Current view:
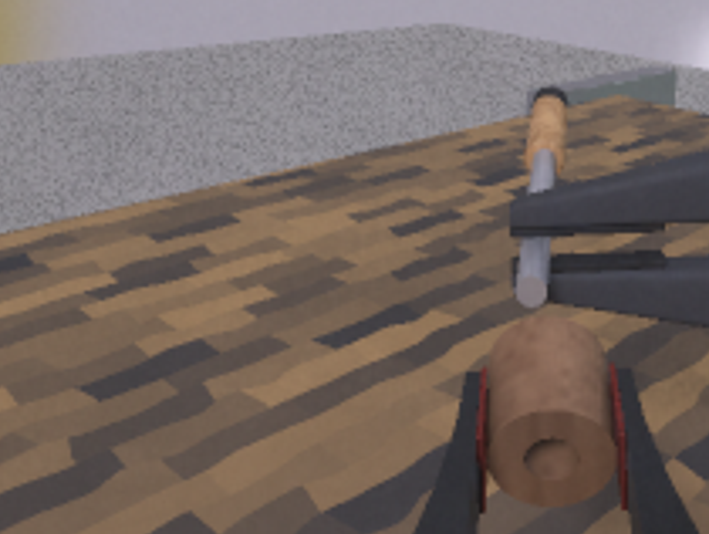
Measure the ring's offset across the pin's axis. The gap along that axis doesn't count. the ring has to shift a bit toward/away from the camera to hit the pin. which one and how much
away, 6.0 mm

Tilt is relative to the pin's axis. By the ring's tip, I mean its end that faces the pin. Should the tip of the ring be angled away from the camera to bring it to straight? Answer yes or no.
yes

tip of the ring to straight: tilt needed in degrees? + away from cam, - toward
+14°

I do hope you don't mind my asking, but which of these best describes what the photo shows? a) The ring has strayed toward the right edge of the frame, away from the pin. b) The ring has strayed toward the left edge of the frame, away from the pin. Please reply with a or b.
a

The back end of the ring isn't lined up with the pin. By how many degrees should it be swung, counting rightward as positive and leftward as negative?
-6°
